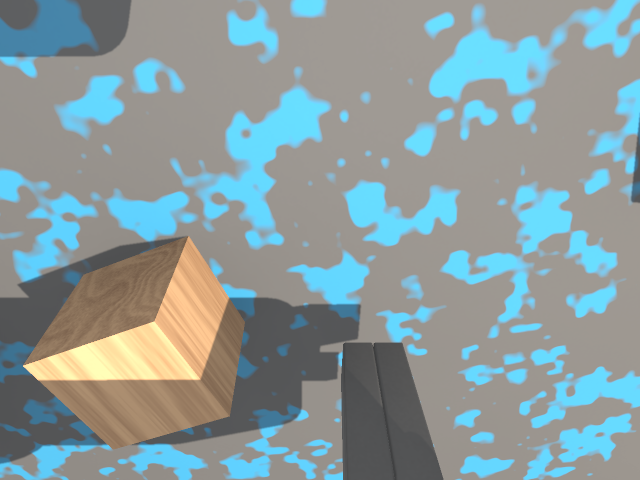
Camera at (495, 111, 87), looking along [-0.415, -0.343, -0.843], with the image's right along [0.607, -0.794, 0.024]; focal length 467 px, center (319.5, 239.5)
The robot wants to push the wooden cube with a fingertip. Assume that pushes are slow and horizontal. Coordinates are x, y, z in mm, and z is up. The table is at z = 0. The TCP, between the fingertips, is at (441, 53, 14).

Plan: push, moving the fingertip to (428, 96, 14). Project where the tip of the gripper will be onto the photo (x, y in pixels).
(169, 309)

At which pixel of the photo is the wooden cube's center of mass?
(151, 340)

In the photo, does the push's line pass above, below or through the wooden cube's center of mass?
Above it

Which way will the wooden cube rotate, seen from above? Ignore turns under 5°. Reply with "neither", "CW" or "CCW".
CCW
